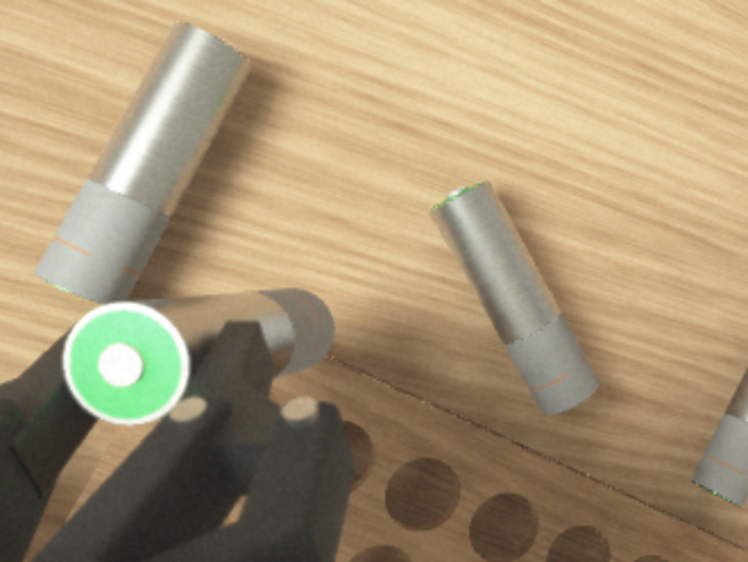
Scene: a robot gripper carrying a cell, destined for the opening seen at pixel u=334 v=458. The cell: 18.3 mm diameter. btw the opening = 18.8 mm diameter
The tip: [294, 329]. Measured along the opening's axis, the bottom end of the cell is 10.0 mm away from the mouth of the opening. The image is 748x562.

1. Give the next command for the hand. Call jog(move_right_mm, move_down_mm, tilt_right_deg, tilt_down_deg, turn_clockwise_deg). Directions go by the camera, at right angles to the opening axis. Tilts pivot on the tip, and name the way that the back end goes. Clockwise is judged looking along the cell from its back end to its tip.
jog(8.6, 32.0, 24, 0, 0)
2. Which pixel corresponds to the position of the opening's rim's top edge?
[333, 419]
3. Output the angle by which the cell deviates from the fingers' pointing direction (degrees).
32°
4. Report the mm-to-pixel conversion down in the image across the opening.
4.1
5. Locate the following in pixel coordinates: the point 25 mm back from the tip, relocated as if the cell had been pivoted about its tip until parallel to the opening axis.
[302, 337]
